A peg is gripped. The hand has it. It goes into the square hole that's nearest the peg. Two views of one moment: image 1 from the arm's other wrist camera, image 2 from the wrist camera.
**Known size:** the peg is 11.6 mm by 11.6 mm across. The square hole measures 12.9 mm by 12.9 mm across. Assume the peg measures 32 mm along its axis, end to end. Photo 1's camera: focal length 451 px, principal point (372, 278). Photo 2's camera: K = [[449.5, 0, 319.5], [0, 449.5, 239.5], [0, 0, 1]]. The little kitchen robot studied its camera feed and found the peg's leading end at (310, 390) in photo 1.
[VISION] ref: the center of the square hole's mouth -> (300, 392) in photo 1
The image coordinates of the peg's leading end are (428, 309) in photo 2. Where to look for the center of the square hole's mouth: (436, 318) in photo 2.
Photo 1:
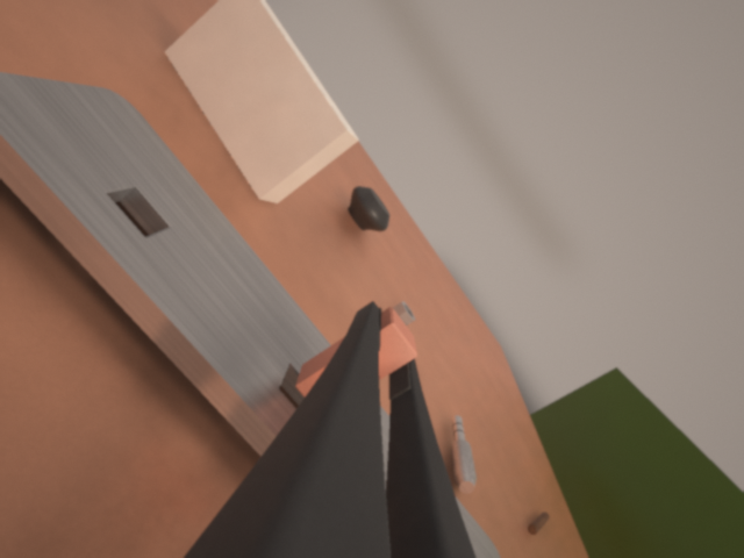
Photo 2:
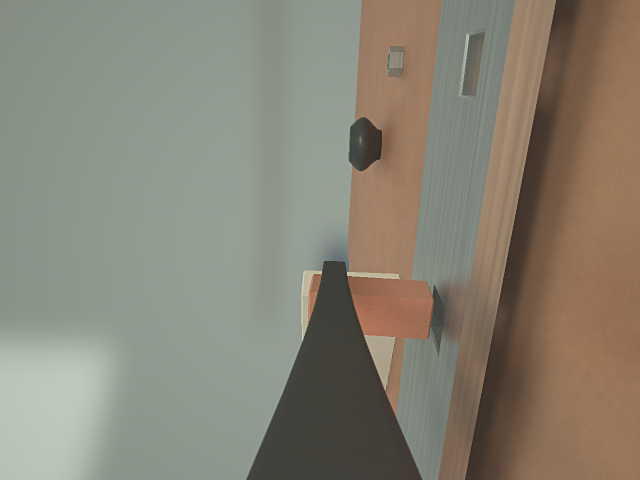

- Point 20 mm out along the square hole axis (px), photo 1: (357, 356)
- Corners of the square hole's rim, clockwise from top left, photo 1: (290, 364), (318, 396), (310, 423), (280, 388)
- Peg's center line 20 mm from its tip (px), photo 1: (367, 353)
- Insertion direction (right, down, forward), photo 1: [-0.80, 0.55, 0.22]
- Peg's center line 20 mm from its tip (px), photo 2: (354, 304)
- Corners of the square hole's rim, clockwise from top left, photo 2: (434, 286), (444, 309), (438, 352), (429, 326)
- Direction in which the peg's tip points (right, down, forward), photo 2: [1.00, 0.06, -0.05]
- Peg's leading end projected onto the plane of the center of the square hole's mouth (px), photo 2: (435, 309)
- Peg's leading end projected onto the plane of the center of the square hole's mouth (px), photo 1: (305, 393)

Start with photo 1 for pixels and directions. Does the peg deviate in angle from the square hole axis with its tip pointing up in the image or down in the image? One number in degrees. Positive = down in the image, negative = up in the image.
0

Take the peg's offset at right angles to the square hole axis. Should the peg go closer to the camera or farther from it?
Closer

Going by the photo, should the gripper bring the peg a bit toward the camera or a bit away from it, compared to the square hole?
A bit toward the camera, 2.2 mm.

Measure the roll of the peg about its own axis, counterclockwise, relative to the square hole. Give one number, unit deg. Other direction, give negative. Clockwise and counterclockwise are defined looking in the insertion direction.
2

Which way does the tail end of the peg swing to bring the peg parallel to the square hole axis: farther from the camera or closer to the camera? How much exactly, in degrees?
2° closer

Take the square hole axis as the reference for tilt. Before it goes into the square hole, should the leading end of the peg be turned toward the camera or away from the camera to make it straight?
away

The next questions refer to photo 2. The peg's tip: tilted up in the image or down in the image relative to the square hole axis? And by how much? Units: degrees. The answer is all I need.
2° down

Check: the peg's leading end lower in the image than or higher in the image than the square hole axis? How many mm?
2.3 mm higher

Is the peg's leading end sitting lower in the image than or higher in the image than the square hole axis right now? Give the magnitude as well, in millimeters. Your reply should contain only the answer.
2.3 mm higher
